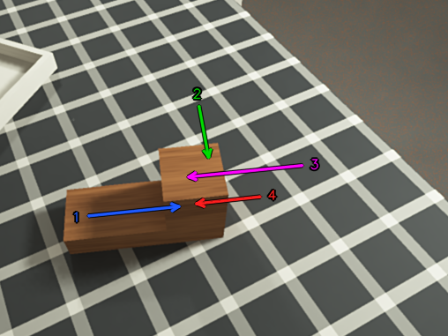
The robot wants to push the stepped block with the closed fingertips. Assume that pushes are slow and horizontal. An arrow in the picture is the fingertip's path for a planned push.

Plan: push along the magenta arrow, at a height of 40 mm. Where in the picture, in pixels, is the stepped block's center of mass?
(162, 203)

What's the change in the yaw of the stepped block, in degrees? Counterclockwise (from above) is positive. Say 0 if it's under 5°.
0
